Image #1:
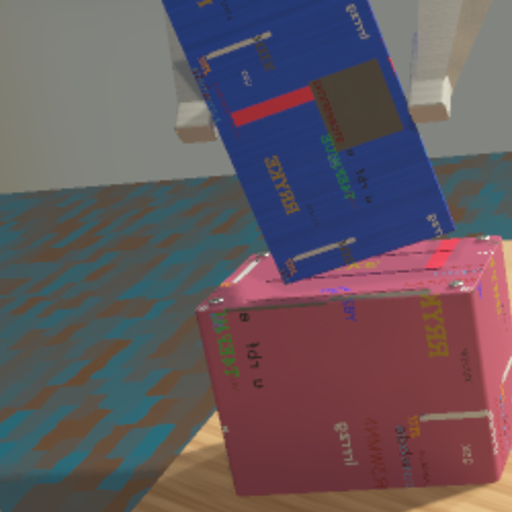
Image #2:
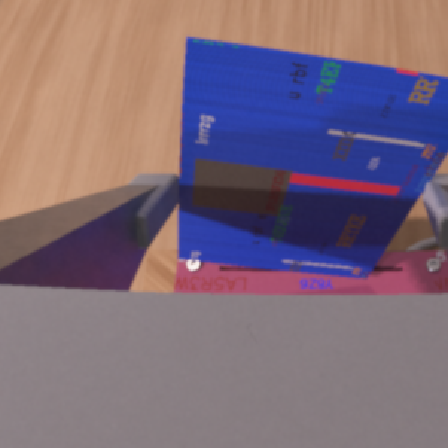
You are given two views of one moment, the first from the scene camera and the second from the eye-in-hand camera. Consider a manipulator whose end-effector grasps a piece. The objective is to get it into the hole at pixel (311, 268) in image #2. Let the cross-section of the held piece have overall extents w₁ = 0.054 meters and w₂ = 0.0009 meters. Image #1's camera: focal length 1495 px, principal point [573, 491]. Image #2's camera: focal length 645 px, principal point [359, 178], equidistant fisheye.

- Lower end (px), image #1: [369, 258]
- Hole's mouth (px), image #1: [336, 294]
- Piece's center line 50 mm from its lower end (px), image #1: [300, 89]
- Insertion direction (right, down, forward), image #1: [0.11, 0.90, 0.42]
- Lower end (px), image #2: [273, 268]
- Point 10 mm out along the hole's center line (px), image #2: [310, 253]
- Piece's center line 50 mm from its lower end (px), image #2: [305, 173]
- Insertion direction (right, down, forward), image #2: [-0.02, 0.55, 0.83]
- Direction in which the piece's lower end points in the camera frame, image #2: [-0.25, 0.53, 0.81]
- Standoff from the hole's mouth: 8.9 mm
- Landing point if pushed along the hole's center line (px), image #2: [276, 281]
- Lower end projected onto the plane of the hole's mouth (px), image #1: [374, 287]
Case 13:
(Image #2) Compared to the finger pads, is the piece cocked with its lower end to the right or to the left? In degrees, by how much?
Left, 13 degrees
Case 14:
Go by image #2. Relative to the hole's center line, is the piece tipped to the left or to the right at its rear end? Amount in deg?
Right, 13 degrees
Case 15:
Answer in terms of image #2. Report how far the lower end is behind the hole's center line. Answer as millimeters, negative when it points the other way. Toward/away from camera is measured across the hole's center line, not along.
-2.4
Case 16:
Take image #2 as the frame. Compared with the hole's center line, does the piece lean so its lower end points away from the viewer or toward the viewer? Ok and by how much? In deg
Away, 3 degrees
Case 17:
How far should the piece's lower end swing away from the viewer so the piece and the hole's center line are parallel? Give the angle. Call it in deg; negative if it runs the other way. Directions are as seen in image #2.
-3
